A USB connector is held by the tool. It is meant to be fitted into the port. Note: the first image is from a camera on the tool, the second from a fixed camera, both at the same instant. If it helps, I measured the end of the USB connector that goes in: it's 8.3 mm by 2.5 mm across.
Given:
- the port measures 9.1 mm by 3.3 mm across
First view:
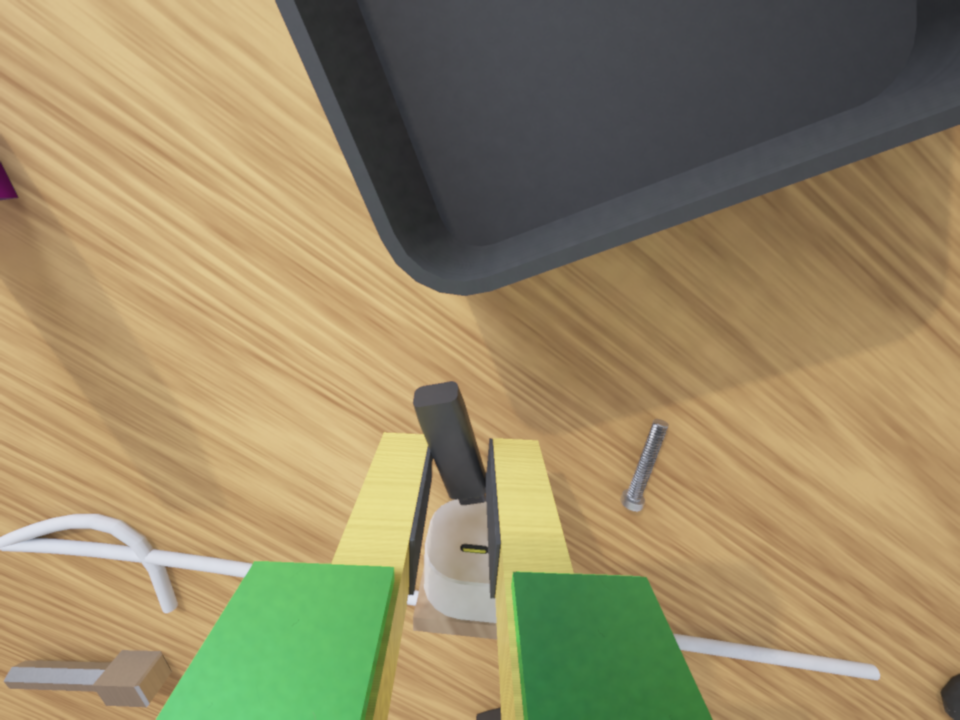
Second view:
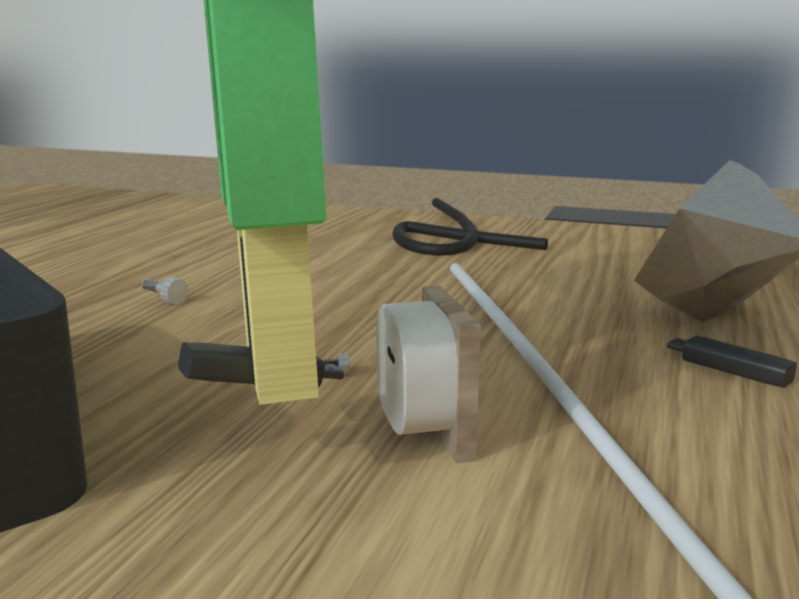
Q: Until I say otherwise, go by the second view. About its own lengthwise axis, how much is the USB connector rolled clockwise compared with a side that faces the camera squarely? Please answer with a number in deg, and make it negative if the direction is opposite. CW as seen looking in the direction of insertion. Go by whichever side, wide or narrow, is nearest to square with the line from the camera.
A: +16

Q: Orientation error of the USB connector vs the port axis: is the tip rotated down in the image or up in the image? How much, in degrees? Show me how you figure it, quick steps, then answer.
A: Tip at x=338, y=371
30 mm back along its center line: x=235, y=363
If it were straight, that would be at x=228, y=381
The difference has a component of 16.9 px up in the image
At about 3.8 px/mm, that's 16.9 / 3.8 = 4.4 mm
Its back end leans asin(4.4 / 30) = 8° that way, so its tip points down in the image
=> 8° down

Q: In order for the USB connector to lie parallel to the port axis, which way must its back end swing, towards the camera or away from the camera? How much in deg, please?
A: 19° away

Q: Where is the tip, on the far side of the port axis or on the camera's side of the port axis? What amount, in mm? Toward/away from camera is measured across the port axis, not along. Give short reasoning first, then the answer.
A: The second view: tip at x=338, y=371, port at x=391, y=355
The first view: tip at x=473, y=501, port at x=474, y=548
Let g be the gap along the axis, d the offset away from the second view's camera, and s the offset downward in the second view
s ≈ 3.4 mm
In the second view it looks 15.0 mm out along the axis: 0.98 g + 0.22 d = 15.0
In the first view it looks -1.5 mm across the axis (right is positive): 0.93 d - 0.37 s = -1.5
Solving: g = 15.4 mm, d = -0.3 mm
=> 0.3 mm to the camera's side
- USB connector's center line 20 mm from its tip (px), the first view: x=458, y=457
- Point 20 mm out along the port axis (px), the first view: x=478, y=496
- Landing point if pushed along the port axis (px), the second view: x=392, y=367
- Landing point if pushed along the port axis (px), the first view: x=470, y=540

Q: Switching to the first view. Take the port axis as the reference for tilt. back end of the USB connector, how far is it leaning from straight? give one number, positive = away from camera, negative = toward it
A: -15°

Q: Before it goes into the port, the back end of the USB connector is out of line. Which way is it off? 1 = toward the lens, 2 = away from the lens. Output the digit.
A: 1
